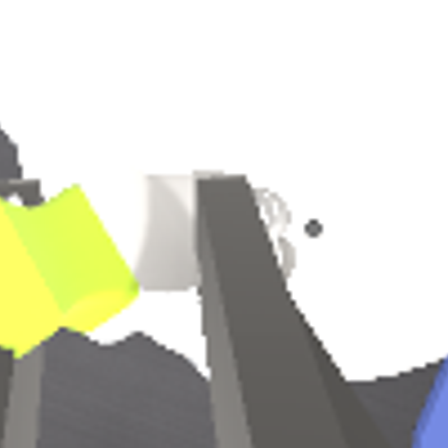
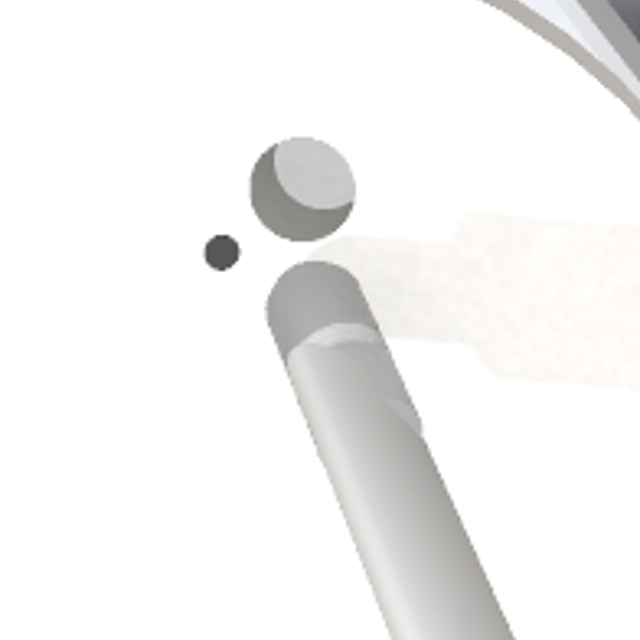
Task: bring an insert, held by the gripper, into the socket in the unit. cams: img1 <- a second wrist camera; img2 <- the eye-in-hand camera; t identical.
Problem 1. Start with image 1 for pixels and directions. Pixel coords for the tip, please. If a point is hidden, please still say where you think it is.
(267, 214)

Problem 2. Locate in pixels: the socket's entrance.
(269, 259)

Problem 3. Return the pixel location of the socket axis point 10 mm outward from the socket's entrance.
(282, 308)

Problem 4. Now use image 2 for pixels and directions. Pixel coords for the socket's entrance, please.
(302, 189)

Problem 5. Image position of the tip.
(309, 293)

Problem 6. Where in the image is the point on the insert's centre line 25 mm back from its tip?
(429, 580)

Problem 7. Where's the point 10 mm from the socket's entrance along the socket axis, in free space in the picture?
(279, 220)

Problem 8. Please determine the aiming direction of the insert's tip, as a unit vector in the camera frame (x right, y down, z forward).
[-0.30, -0.48, 0.82]

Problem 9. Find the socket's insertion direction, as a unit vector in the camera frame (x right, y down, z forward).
[0.02, -0.13, 0.99]

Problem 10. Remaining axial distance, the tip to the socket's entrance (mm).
1.2 mm

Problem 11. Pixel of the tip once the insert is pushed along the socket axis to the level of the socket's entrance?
(311, 288)

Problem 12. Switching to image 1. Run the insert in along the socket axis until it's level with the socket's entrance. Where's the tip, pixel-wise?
(266, 209)

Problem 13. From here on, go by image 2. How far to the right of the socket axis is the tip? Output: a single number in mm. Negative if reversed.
0.5

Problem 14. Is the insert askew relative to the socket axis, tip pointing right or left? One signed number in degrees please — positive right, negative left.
-19

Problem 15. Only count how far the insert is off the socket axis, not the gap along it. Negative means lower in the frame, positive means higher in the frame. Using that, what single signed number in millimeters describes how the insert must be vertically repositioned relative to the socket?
+5.7 mm

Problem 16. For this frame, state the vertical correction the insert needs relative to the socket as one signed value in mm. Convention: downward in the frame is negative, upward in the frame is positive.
+5.7 mm

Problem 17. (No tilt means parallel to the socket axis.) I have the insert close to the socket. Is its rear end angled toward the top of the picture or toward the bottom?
Bottom

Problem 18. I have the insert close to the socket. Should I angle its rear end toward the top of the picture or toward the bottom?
Top
